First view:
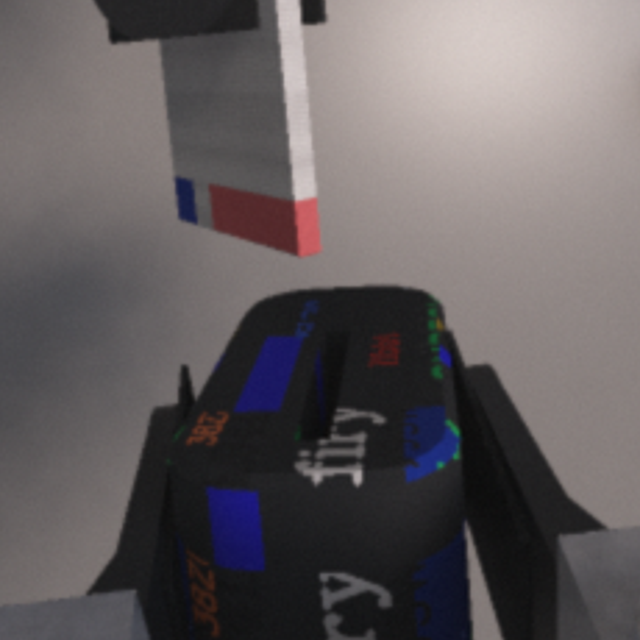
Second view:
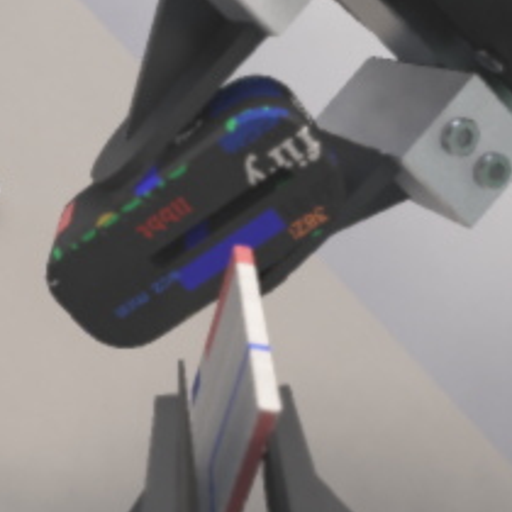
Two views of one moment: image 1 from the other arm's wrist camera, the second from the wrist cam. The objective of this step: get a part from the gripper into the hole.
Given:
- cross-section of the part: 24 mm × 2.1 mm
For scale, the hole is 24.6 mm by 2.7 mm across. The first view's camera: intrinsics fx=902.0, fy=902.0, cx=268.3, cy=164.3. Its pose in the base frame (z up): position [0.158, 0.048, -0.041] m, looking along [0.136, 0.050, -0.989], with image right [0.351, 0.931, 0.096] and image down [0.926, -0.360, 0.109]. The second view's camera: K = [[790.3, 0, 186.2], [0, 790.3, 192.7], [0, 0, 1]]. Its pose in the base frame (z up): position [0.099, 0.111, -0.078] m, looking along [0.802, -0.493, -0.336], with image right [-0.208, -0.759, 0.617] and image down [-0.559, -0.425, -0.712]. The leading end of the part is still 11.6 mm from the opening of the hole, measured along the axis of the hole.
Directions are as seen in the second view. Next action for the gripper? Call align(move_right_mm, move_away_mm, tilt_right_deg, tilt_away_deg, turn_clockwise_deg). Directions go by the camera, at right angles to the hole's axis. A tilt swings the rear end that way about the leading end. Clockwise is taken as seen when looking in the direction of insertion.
align(1.7, -9.9, 0, 0, 39)

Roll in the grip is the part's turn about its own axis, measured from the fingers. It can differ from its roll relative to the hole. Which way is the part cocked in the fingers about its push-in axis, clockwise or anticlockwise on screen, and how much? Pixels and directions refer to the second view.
clockwise, 19°
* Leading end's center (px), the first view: (241, 235)
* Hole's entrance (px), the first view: (327, 376)
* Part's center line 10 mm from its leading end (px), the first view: (231, 129)
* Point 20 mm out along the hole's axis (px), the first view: (307, 150)
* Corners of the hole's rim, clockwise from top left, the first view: (324, 330), (351, 329), (330, 440), (294, 440)
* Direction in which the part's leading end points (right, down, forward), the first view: [0.09, 0.99, 0.14]
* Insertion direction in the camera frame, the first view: [0.09, 0.99, 0.14]
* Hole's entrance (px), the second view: (219, 218)
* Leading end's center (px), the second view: (219, 321)
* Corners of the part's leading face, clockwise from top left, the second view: (234, 244), (250, 248), (205, 392), (191, 389)
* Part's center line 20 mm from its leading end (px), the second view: (228, 420)
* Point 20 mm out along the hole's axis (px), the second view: (228, 290)
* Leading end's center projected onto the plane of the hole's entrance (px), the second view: (215, 278)
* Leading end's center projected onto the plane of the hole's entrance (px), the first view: (253, 353)
